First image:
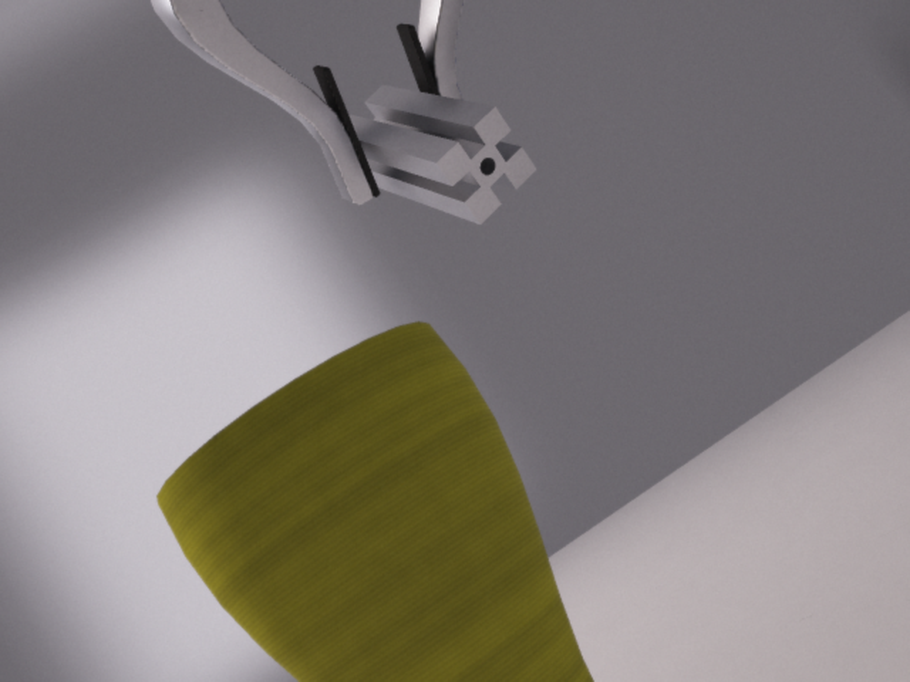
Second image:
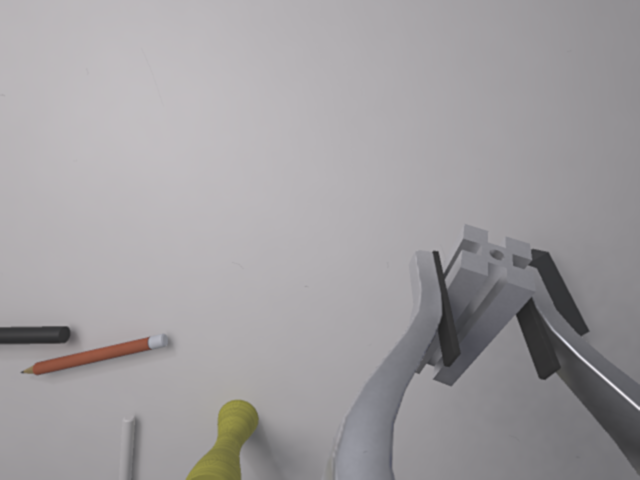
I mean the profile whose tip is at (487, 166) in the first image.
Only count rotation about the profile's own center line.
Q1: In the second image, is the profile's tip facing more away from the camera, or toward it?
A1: Away

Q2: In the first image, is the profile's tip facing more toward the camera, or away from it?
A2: Toward

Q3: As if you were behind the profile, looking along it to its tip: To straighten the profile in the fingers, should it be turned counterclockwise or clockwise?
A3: Counterclockwise
